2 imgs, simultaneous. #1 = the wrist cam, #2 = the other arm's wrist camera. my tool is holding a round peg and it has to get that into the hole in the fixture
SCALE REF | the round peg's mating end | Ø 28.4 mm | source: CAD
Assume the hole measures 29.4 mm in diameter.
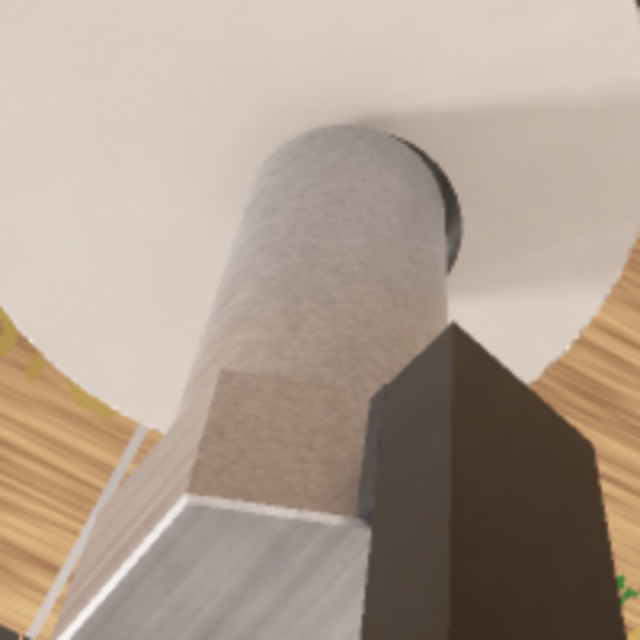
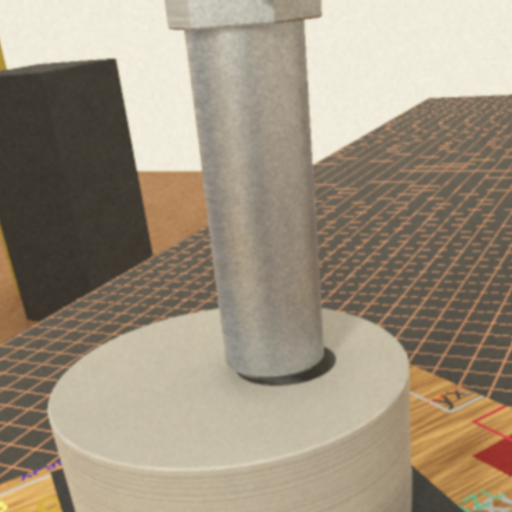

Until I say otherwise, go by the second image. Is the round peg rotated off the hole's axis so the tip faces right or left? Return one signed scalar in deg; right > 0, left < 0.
-1
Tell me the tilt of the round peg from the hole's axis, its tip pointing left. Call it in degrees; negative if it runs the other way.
1
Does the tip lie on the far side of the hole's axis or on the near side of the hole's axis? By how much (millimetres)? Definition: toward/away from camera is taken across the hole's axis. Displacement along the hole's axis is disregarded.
near side, 0.7 mm
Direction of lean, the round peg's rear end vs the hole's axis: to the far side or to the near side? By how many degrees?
0 degrees
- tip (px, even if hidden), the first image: (346, 215)
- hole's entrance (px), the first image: (361, 227)
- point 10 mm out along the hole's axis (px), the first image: (357, 251)
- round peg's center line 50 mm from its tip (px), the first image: (324, 365)
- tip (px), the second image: (275, 360)
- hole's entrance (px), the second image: (285, 362)
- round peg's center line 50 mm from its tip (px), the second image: (259, 184)
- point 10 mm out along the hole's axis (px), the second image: (282, 330)
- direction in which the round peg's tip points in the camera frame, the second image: [0.07, 0.87, 0.48]
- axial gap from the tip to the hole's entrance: 1.4 mm
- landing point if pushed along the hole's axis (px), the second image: (275, 364)
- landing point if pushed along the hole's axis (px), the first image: (346, 212)
